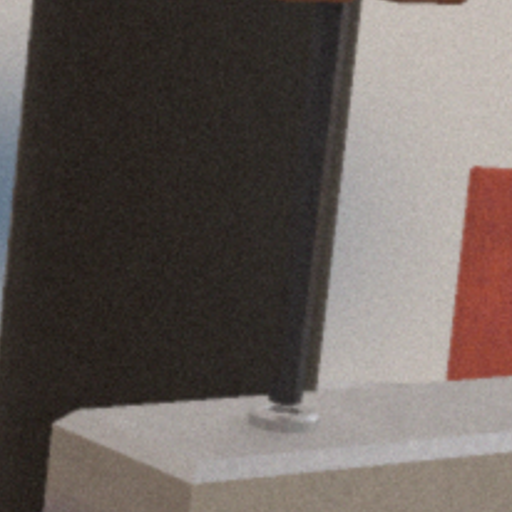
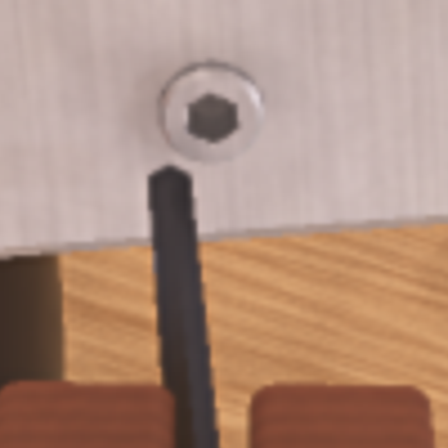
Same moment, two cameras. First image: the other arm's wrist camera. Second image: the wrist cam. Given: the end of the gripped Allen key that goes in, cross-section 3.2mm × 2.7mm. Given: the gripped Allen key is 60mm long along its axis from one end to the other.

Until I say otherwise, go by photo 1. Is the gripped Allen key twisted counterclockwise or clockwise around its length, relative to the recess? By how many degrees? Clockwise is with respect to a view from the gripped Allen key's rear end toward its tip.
5° clockwise

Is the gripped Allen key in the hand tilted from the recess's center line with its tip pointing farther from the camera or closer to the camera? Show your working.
Tip at [284, 402]
30 mm back along its center line: [323, 83]
If it were straight, that would be at [319, 83]
The difference has a component of 1.6 px farther from the camera
At about 1.24 px/mm, that's 1.6 / 1.24 = 1.3 mm
Its rear end leans asin(1.3 / 30) = 2° that way, so its tip points closer to the camera
Answer: Closer

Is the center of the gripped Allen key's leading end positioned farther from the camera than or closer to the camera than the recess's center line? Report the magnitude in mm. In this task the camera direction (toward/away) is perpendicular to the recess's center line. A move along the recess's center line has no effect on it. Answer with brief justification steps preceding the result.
Photo 1: tip at [284, 402], recess at [284, 409]
Photo 2: tip at [169, 184], recess at [211, 119]
Let g be the gap along the axis, d the offset away from photo 1's camera, and s the offset to the right in photo 1
s ≈ 0.0 mm
In photo 1 it looks 0.6 mm out along the axis: 0.97 g + 0.22 d = 0.6
In photo 2 it looks 4.1 mm out along the axis: 0.44 g - 0.72 d + 0.54 s = 4.1
Solving: g = 1.7 mm, d = -4.7 mm
Answer: 4.7 mm closer

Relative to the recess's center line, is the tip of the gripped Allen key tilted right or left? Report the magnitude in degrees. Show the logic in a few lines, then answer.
Tip at [284, 402]
30 mm back along its center line: [323, 83]
If it were straight, that would be at [319, 83]
The difference has a component of 4.0 px right
At about 10.89 px/mm, that's 4.0 / 10.89 = 0.4 mm
Its rear end leans asin(0.4 / 30) = 1° that way, so its tip points left
Answer: 1° left
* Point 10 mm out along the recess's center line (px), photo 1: [295, 305]
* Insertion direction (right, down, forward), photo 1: [-0.11, 0.99, 0.07]
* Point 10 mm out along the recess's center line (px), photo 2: [214, 192]
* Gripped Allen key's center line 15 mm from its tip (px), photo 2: [179, 296]
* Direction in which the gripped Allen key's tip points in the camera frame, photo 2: [-0.01, -0.41, 0.91]
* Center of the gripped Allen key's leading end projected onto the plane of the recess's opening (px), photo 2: [169, 172]
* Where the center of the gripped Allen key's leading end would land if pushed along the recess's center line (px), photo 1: [282, 420]

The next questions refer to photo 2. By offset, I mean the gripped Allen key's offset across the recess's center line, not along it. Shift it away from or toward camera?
Toward

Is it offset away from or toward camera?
Away

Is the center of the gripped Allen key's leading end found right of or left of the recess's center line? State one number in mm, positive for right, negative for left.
-2.8

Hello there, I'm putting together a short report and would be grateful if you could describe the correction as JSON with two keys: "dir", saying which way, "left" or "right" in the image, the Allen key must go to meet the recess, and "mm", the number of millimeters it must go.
{"dir": "right", "mm": 2.8}
